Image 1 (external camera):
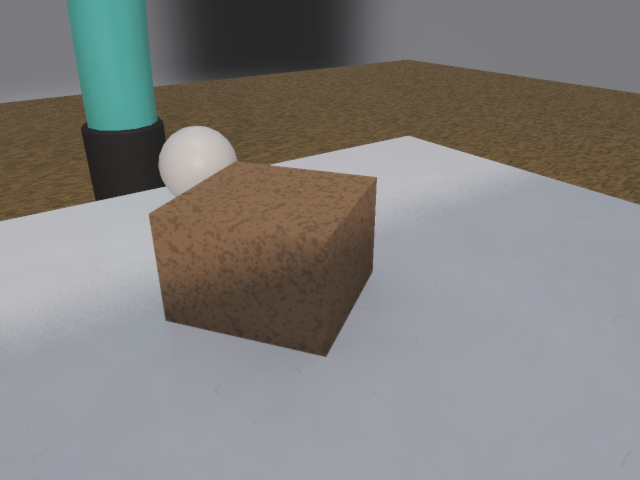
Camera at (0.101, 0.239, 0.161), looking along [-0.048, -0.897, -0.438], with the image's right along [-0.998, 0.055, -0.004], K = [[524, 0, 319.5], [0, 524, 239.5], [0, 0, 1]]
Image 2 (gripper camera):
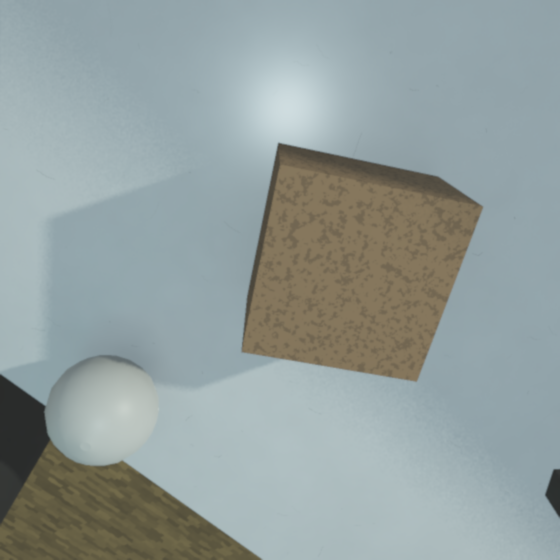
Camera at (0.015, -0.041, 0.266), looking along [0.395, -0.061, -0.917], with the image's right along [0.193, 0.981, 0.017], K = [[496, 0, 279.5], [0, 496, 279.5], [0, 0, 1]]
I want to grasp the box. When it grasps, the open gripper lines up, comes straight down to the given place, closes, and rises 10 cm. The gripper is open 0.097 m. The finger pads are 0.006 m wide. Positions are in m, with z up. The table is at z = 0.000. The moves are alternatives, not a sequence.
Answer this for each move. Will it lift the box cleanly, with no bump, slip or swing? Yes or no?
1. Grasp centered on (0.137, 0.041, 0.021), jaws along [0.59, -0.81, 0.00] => No
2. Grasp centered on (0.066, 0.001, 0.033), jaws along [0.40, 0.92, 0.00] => No
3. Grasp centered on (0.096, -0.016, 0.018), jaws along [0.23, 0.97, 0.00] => Yes
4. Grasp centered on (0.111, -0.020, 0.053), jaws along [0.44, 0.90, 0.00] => Yes
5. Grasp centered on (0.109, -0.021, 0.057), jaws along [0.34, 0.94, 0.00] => Yes
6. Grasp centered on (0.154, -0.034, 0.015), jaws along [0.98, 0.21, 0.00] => No
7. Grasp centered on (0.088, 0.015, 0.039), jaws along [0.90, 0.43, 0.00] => No
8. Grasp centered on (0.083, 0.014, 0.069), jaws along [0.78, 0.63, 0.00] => No
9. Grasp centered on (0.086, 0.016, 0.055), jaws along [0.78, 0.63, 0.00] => No
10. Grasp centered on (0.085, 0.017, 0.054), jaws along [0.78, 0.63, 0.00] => No
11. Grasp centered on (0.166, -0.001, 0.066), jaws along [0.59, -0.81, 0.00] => No
